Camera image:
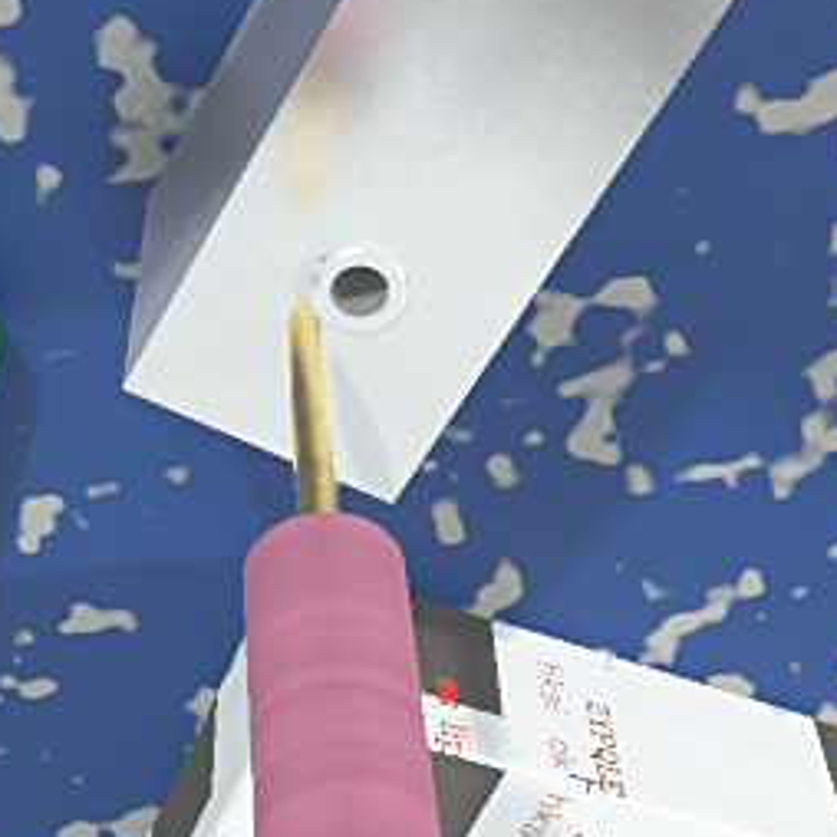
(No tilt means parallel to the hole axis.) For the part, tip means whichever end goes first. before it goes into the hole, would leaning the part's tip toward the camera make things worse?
yes
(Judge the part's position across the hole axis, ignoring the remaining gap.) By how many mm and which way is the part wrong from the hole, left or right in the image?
5 mm left
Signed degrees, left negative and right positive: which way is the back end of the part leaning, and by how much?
+3°
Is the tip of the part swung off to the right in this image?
No.
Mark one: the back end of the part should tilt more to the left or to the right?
left
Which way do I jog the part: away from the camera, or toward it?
away
